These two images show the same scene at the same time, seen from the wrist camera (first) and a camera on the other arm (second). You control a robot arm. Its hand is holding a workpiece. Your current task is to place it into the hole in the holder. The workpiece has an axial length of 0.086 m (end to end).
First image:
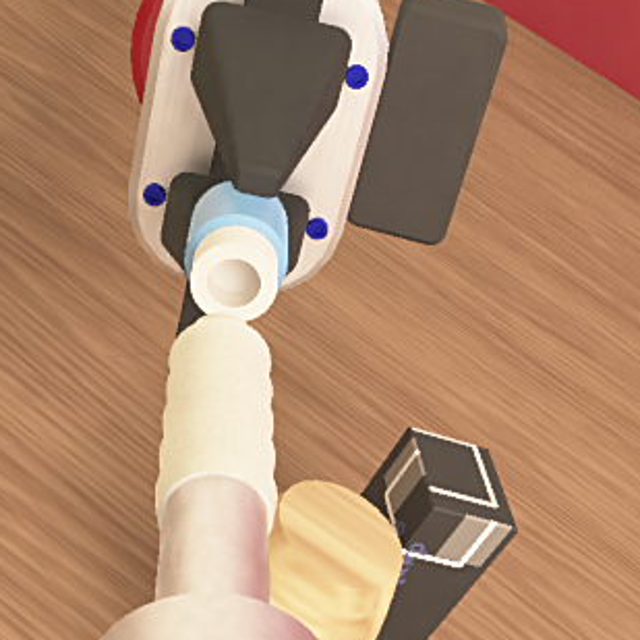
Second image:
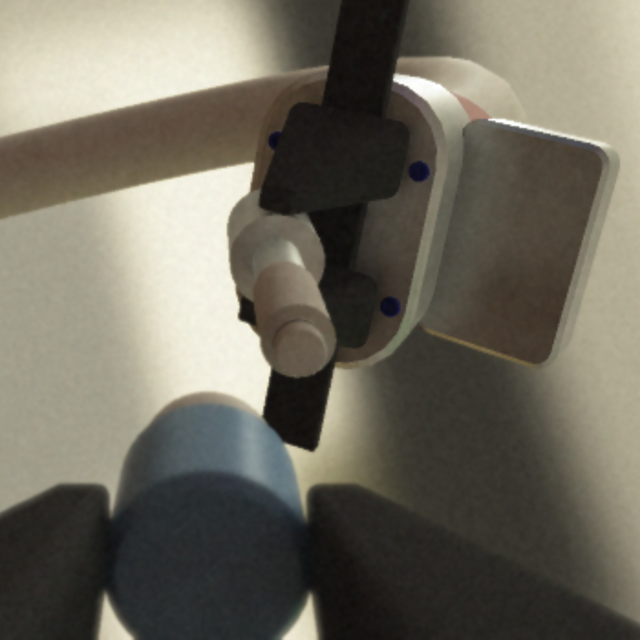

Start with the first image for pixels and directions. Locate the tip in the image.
[220, 339]
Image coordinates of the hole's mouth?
[233, 283]
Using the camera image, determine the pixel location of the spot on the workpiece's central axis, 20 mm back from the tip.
[217, 433]
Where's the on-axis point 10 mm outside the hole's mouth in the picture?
[231, 312]
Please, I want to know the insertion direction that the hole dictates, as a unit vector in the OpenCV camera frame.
[0.04, -0.49, 0.87]
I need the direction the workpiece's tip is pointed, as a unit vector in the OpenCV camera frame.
[0.00, -0.49, 0.87]
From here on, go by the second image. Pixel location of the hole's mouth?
[208, 455]
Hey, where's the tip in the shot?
[301, 353]
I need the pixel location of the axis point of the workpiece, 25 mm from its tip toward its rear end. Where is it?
[288, 304]
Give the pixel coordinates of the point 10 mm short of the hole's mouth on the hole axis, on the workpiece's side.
[208, 420]
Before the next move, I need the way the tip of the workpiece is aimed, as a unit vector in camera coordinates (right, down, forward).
[0.00, 0.18, -0.98]
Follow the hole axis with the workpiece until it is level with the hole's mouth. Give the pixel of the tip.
[339, 478]
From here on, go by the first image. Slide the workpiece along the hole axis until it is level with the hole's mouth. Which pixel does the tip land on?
[235, 200]
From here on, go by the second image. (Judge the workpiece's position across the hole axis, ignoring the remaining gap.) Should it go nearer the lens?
Yes
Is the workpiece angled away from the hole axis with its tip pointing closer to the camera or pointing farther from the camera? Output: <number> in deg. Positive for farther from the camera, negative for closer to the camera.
2
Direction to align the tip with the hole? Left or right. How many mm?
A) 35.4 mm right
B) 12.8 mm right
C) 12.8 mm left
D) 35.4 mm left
C
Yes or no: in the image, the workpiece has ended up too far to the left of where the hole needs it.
No
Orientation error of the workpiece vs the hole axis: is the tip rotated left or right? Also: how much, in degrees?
0°
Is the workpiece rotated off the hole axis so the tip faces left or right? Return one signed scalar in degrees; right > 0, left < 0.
0
